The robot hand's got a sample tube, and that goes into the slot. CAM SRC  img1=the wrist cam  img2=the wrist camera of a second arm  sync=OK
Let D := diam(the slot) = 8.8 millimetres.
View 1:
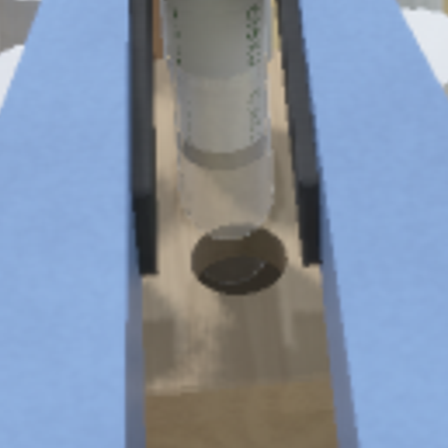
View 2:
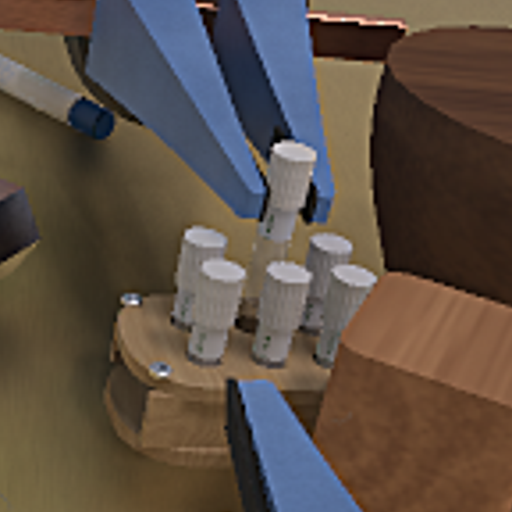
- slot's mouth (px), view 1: (238, 258)
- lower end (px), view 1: (228, 226)
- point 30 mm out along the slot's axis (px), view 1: (224, 2)
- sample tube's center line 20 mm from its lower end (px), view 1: (217, 49)
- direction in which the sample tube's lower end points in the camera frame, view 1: [0.06, 0.84, 0.54]
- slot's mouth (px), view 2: (249, 324)
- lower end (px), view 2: (256, 305)
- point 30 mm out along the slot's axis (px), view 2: (275, 214)
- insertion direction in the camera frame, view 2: [-0.13, 0.85, 0.52]
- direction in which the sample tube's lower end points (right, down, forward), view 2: [-0.13, 0.83, 0.55]
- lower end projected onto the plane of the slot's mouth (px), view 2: (251, 323)
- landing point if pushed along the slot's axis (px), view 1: (231, 266)
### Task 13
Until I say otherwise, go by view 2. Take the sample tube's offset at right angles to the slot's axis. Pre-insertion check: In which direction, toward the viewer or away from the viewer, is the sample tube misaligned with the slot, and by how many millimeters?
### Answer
Away from the viewer, 1 mm
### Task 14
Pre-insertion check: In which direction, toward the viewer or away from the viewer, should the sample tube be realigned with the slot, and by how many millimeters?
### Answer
Toward the viewer, 1 mm
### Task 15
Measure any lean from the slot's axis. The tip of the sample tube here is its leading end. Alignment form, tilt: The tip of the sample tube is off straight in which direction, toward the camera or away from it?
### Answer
The tip is off straight by 2° away from the camera.
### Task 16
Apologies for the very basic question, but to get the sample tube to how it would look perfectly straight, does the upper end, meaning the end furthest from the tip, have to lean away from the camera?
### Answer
Yes
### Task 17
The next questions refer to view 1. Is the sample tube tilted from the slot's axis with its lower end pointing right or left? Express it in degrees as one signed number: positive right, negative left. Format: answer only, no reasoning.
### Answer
0
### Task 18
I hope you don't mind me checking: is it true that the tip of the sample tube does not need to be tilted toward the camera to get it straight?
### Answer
Yes
